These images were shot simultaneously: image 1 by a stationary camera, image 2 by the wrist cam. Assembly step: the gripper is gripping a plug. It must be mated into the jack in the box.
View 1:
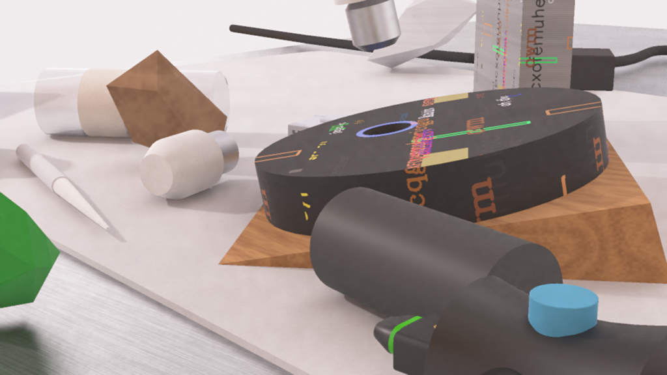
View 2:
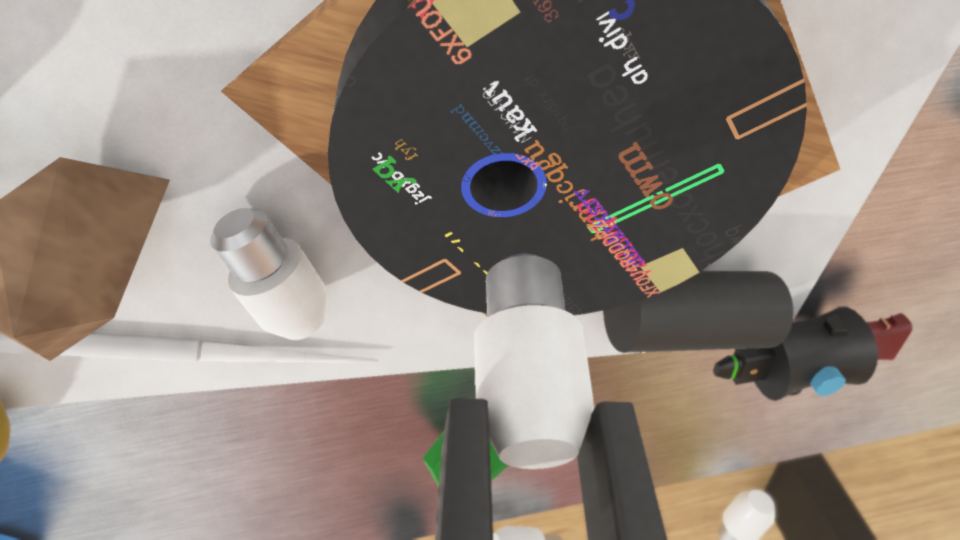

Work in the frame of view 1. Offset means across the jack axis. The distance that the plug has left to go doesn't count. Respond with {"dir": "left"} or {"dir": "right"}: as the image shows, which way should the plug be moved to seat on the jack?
{"dir": "left"}
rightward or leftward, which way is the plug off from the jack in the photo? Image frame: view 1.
rightward
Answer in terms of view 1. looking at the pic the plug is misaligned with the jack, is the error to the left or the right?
to the right
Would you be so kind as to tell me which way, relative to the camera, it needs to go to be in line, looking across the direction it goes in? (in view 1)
Away from the camera
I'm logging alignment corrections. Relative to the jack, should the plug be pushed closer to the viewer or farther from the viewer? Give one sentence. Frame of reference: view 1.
It should be pushed farther from the viewer.
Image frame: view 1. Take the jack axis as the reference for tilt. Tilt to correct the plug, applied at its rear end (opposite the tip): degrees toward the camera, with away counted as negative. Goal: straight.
-3°
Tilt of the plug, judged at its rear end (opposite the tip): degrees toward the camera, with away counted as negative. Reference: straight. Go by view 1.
3°
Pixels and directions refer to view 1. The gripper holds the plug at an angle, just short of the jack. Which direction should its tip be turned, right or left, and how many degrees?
Left, 3 degrees
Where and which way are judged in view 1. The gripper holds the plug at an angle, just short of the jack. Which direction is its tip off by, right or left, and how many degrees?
Right, 3 degrees
